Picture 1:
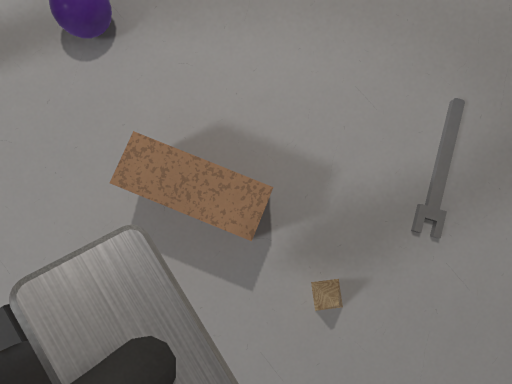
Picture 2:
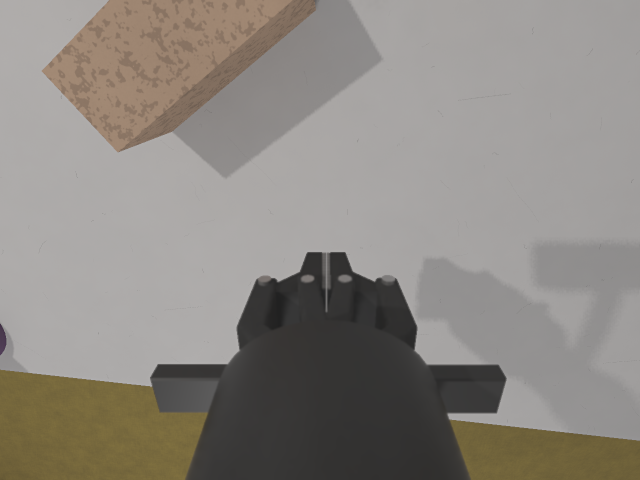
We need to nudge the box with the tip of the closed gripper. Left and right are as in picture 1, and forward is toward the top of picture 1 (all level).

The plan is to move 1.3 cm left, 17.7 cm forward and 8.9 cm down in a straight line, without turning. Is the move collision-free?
No.
